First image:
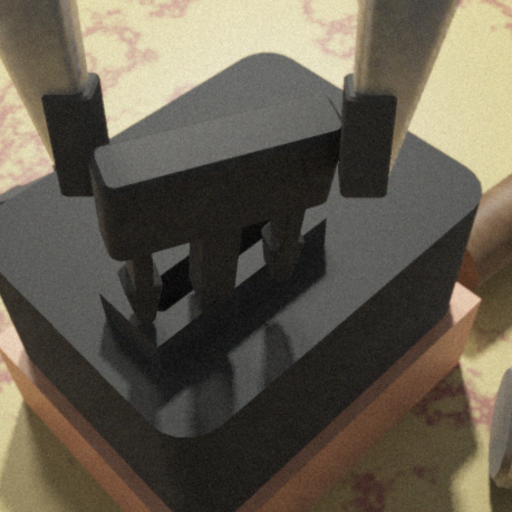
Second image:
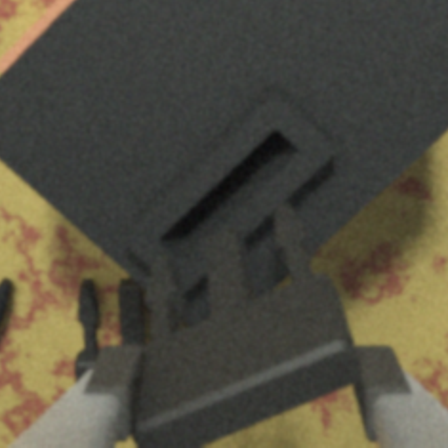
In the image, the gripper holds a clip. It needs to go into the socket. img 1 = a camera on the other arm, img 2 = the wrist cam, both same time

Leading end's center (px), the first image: (211, 287)
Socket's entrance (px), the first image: (216, 253)
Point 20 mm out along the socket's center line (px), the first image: (210, 185)
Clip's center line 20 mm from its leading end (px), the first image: (215, 232)
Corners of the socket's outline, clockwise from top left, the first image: (136, 292), (266, 198), (291, 217), (161, 314)
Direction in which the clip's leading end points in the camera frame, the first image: [-0.09, 0.49, 0.86]
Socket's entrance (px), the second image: (227, 196)
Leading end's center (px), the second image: (225, 242)
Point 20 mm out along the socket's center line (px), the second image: (225, 241)
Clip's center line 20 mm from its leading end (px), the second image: (233, 304)
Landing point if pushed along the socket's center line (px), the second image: (225, 239)
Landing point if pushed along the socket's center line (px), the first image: (211, 291)
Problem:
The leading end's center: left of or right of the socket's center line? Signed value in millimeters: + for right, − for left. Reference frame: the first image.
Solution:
-1.8
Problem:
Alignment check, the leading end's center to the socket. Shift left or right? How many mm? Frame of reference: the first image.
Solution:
1.8 mm right
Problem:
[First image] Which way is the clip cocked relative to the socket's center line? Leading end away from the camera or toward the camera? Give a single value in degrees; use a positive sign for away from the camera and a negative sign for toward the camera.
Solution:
+8
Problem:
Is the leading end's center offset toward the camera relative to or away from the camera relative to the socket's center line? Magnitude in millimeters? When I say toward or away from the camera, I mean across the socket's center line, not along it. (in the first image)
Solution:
9.8 mm toward
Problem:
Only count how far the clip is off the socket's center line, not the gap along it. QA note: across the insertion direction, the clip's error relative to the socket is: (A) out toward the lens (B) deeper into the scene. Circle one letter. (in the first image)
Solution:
A
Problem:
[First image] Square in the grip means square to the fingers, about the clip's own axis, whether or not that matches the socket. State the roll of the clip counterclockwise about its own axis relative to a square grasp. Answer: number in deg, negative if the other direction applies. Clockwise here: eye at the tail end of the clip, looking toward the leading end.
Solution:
+23
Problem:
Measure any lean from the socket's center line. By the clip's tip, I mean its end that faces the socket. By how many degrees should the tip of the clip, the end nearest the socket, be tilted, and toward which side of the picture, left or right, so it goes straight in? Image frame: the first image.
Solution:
5° to the right
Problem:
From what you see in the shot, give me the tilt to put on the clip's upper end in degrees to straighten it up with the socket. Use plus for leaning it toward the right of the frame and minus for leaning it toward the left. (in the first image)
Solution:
-5°
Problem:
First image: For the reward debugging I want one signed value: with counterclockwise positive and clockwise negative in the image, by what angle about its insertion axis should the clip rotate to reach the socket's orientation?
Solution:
22°
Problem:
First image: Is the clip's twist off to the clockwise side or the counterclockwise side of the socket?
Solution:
clockwise
